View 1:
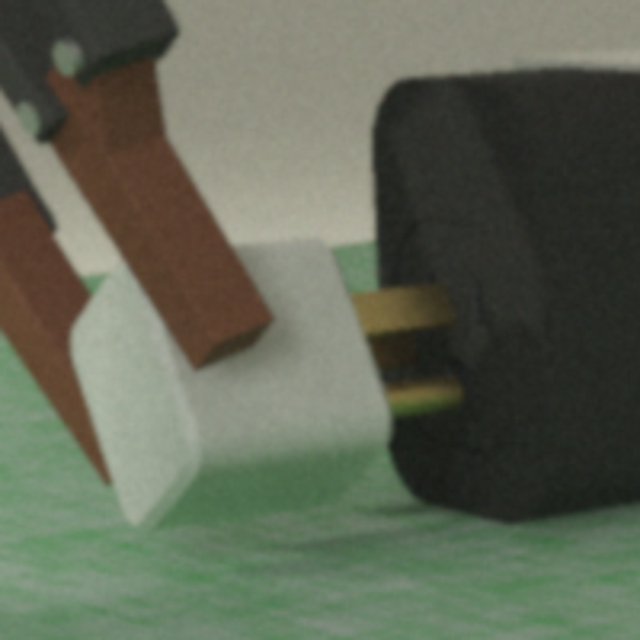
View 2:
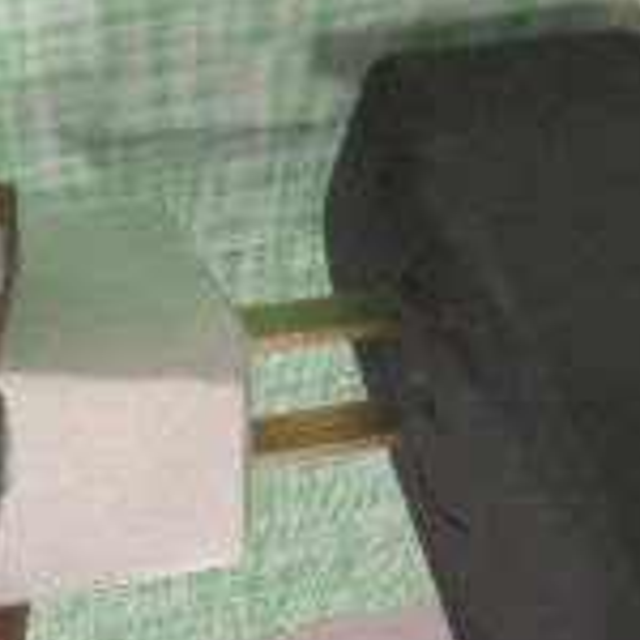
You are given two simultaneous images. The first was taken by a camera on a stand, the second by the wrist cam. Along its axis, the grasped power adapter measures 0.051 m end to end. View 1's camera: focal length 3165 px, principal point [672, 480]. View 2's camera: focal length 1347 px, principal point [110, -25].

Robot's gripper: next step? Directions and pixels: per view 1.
Twist the grasped power adapter 34 deg clockwise, as seen from its rear end. Shift the grasped power adapter 2.8 mm up in the image and 3.0 mm away from the camera. Then guide it straight in.
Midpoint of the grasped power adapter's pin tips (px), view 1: [443, 356]
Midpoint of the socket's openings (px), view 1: [455, 335]
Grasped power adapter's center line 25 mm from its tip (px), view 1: [292, 375]
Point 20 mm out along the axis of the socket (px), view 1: [338, 350]
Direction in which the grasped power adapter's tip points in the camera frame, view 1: [0.81, -0.13, 0.57]
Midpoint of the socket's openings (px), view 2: [428, 338]
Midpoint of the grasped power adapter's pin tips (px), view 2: [374, 340]
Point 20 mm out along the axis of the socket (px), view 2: [243, 368]
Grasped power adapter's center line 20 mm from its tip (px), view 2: [192, 367]
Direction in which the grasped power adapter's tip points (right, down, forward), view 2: [0.97, -0.08, 0.21]
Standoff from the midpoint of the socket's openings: 4.4 mm
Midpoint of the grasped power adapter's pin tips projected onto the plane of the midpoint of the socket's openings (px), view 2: [412, 334]
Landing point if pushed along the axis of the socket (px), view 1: [468, 353]
